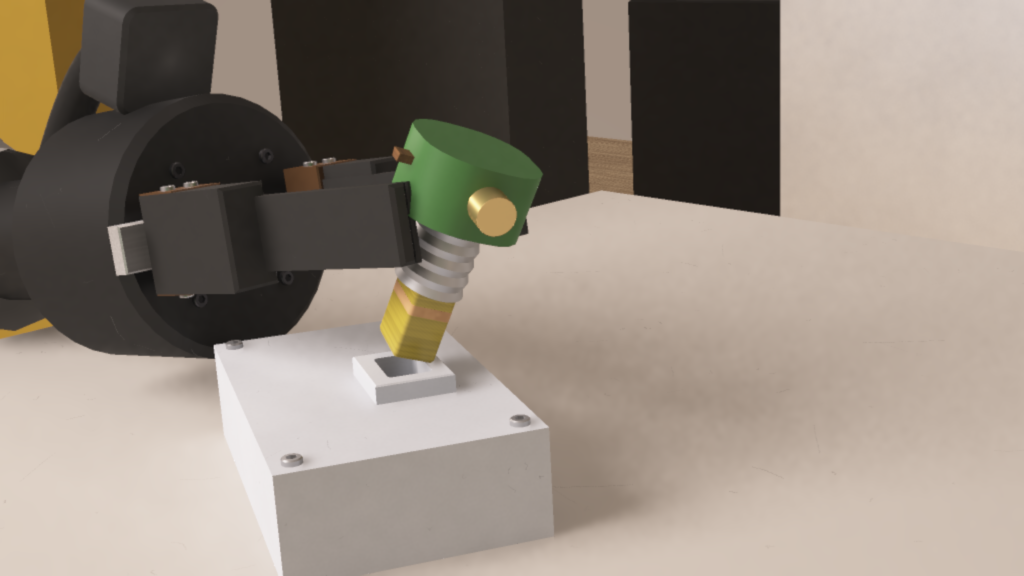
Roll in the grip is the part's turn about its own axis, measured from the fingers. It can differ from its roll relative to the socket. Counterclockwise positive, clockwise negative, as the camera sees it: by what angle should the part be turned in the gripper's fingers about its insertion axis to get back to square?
30°
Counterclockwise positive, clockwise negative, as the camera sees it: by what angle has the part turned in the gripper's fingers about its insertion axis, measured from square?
-30°
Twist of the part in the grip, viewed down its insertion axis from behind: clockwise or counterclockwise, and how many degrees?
Clockwise 30°
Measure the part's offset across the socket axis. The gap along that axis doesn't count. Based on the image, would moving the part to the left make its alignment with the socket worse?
No
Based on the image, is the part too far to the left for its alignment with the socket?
No
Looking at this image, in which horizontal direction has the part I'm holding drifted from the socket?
To the right.
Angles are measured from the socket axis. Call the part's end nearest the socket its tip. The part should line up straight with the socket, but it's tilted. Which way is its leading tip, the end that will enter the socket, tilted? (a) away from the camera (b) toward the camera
a
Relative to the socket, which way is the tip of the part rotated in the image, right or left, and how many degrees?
Left, 22 degrees
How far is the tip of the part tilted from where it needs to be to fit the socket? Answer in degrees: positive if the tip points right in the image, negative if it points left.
-22°
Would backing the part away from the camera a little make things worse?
Yes
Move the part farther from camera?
No
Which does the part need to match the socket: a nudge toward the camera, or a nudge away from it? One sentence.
It needs a nudge toward the camera.
